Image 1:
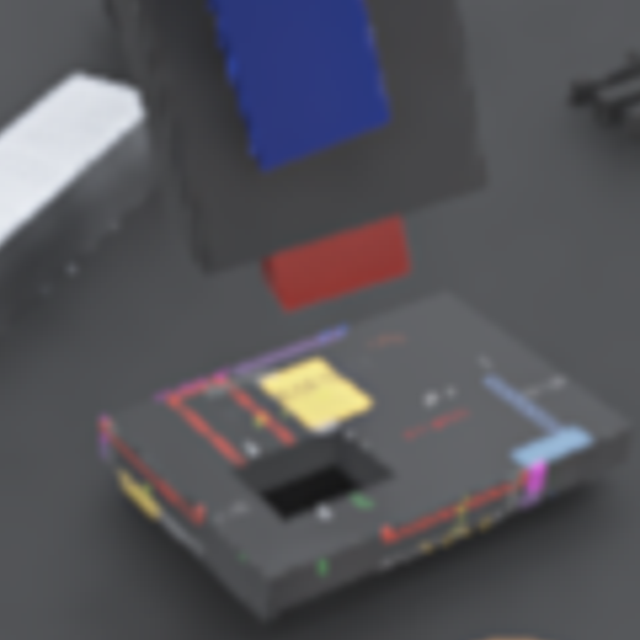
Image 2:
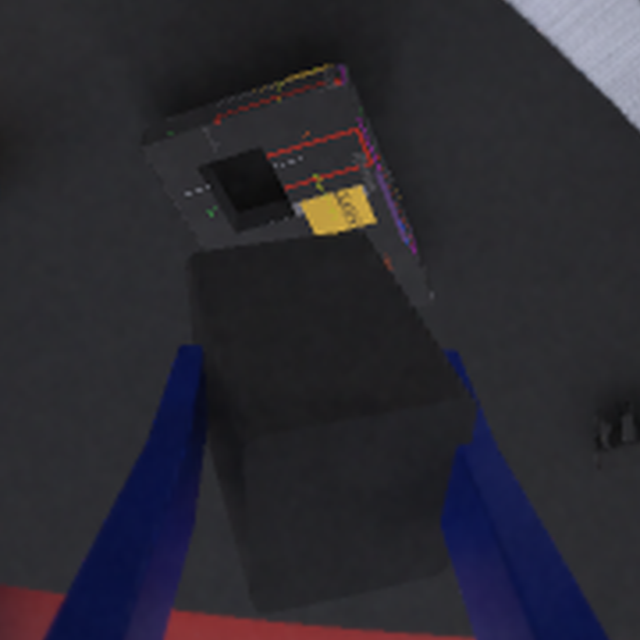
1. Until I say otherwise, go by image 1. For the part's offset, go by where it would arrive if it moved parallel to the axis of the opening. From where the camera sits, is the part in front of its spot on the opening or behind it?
behind

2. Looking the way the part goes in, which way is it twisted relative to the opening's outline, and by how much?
Clockwise, 22°

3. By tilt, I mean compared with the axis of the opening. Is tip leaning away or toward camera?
toward

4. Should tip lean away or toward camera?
away

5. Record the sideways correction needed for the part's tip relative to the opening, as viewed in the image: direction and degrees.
Left, 17°

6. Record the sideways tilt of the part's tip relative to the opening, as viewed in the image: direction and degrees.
Right, 17°
